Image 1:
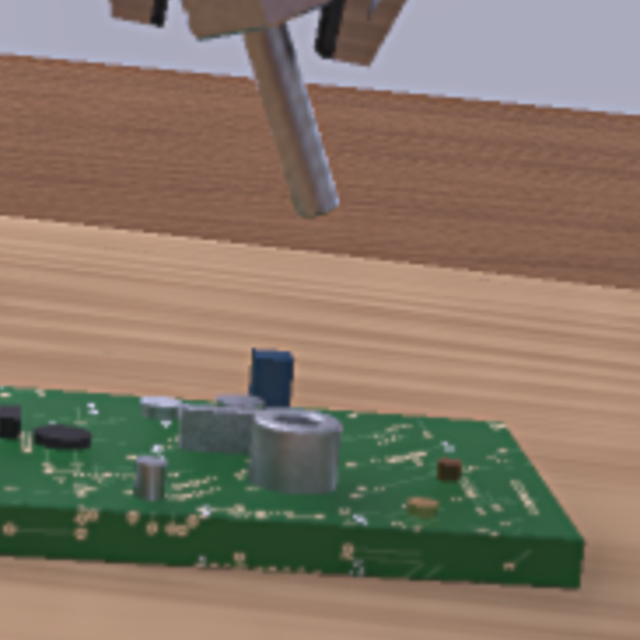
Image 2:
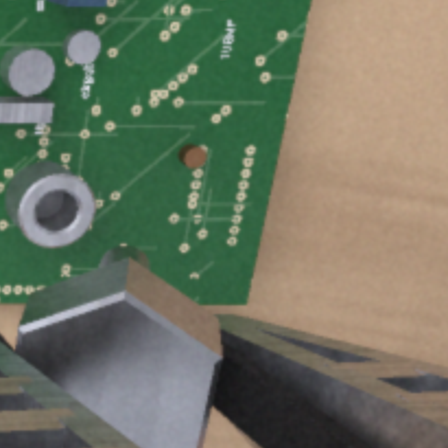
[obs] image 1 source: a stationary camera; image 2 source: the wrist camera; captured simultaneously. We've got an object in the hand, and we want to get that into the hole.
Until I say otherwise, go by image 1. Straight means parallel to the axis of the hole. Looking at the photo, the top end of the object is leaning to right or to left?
left

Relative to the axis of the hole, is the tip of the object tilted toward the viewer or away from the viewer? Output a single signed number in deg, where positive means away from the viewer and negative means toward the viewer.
5

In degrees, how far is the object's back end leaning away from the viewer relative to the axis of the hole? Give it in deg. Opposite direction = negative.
-5

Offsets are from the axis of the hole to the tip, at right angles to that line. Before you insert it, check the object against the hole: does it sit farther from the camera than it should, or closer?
Farther

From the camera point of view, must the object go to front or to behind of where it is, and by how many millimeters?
To front, 1 mm

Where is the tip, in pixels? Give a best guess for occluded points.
[318, 211]

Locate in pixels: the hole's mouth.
[298, 418]

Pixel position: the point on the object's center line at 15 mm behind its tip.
[282, 88]

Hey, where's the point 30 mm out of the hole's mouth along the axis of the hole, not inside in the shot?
[321, 170]

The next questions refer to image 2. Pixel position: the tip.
[124, 267]

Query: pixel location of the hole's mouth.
[57, 212]

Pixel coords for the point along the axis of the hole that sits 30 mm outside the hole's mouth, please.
[138, 287]

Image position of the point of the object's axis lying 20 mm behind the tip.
[115, 334]

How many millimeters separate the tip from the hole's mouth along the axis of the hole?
25 mm

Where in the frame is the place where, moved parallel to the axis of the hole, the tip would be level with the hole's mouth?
[59, 207]

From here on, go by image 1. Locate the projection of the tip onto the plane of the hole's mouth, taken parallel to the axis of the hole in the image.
[298, 417]

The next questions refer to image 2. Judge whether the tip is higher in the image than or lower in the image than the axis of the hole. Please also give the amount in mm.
Higher, 1 mm

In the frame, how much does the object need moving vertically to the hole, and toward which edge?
1 mm, toward the bottom edge

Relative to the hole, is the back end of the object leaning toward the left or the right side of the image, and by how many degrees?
Toward the left side, 22 degrees
